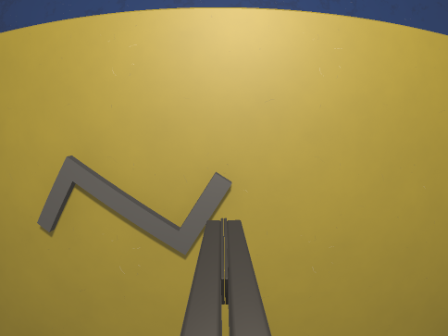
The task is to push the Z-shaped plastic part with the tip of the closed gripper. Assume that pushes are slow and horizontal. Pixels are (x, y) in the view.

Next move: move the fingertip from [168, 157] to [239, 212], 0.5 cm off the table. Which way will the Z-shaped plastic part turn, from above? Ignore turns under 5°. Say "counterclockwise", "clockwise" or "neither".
clockwise
